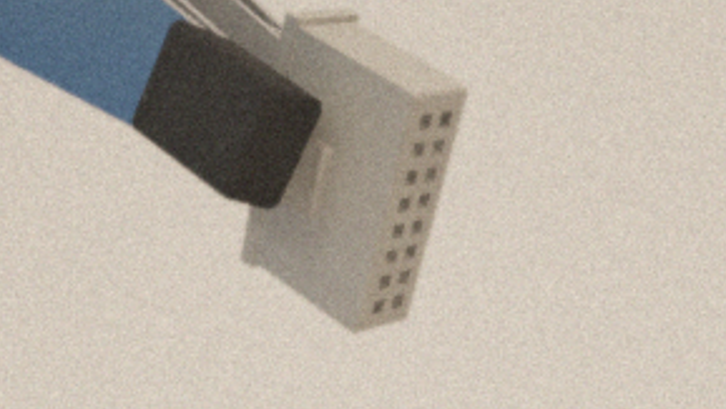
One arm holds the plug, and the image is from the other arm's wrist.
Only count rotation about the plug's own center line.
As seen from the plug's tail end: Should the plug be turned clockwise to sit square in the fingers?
No
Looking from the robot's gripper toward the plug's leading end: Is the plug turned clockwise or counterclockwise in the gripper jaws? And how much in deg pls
Clockwise, 18°
